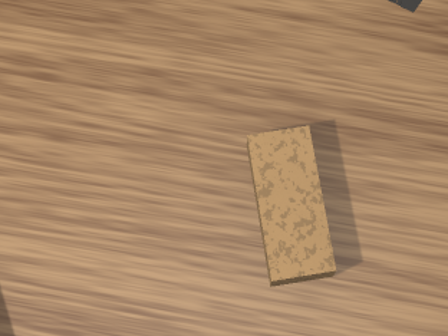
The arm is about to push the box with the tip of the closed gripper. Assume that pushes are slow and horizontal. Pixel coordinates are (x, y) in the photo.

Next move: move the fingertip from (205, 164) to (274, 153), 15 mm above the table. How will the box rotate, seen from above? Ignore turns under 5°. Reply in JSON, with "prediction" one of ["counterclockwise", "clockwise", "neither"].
{"prediction": "clockwise"}

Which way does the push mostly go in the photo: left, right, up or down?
right
